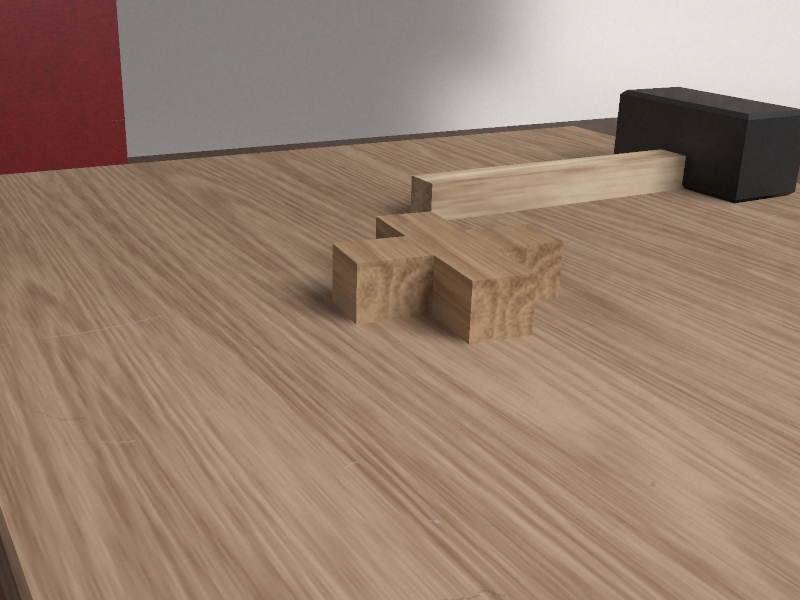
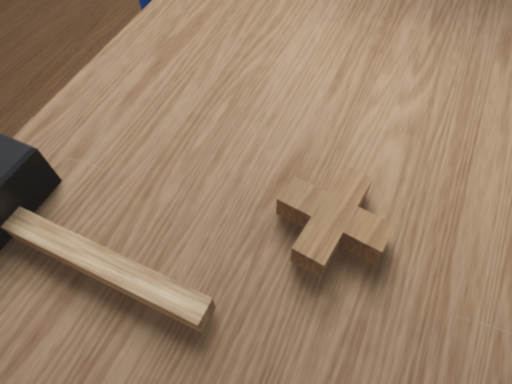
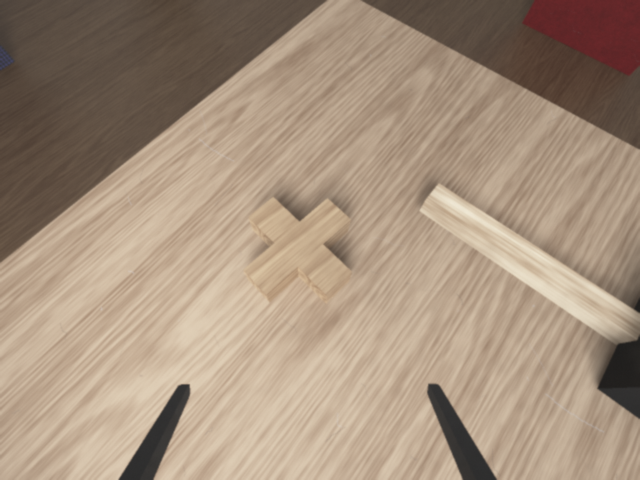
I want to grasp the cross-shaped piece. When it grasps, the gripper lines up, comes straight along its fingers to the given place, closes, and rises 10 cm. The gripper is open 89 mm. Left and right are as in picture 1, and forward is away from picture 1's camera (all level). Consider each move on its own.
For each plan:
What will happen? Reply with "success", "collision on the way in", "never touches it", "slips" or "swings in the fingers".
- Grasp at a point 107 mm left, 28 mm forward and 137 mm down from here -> slips
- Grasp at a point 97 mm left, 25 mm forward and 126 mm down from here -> never touches it
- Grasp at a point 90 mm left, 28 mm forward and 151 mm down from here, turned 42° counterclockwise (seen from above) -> success
